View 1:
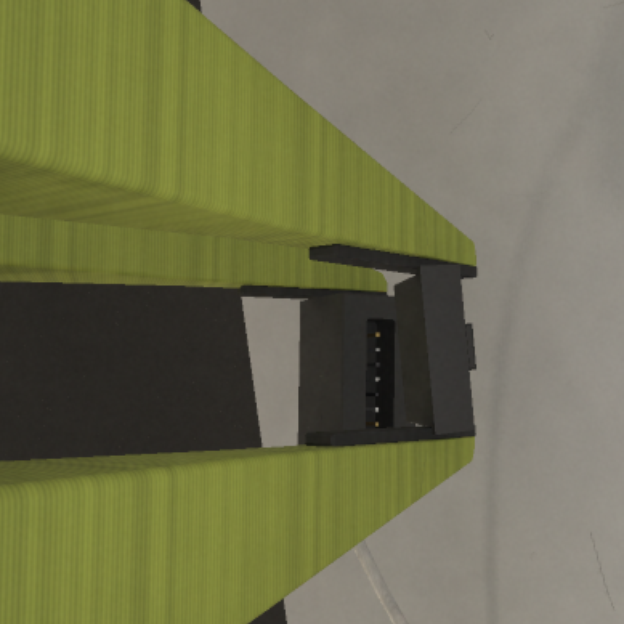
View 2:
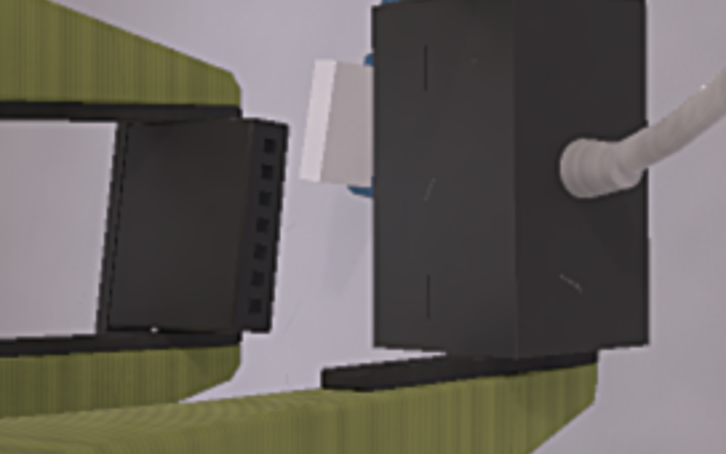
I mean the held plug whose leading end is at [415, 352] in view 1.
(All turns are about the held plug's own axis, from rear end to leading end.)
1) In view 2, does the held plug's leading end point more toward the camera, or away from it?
toward
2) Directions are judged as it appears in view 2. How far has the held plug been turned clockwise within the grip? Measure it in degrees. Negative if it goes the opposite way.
6
